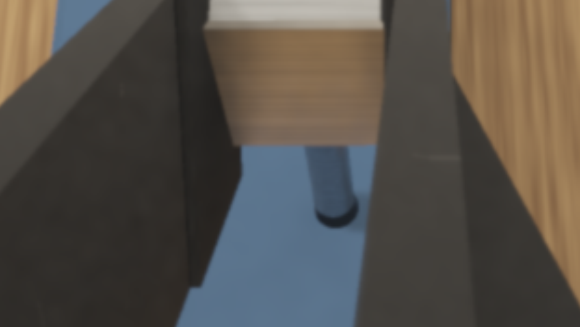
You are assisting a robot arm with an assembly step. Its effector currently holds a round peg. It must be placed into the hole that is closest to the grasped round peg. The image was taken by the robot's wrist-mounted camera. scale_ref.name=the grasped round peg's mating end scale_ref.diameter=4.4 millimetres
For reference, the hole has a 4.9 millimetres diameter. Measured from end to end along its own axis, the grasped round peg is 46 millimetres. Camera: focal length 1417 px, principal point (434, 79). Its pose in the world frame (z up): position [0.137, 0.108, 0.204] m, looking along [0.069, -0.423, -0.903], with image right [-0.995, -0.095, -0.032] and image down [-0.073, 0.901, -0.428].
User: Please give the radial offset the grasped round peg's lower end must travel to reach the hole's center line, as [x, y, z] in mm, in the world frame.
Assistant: [0.0, 0.0, 0.0]
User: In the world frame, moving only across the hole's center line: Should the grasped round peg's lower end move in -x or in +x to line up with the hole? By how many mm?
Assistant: 0 mm
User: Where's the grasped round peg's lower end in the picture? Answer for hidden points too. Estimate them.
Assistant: (333, 198)
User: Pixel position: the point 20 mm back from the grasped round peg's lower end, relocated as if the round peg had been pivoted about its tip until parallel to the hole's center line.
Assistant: (313, 123)
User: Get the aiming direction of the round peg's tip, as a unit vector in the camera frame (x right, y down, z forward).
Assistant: [0.00, 0.50, 0.87]
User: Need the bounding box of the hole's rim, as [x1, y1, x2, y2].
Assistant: [314, 186, 358, 228]
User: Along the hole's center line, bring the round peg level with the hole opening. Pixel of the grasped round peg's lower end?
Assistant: (336, 207)
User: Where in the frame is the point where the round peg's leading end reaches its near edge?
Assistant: (338, 216)
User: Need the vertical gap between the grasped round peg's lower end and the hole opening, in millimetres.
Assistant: 3 mm
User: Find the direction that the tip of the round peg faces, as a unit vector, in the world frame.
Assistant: [0.02, 0.08, -1.00]
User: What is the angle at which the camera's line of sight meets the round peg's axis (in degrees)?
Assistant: 26°
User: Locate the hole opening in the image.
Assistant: (336, 207)
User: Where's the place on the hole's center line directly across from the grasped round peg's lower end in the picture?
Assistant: (334, 198)
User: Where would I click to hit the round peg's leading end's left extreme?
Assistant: (313, 203)
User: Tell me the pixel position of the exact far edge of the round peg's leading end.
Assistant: (328, 180)
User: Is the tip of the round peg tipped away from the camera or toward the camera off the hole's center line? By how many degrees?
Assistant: Toward, 4°
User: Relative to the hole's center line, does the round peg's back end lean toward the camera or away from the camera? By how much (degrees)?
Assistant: Away, 4°
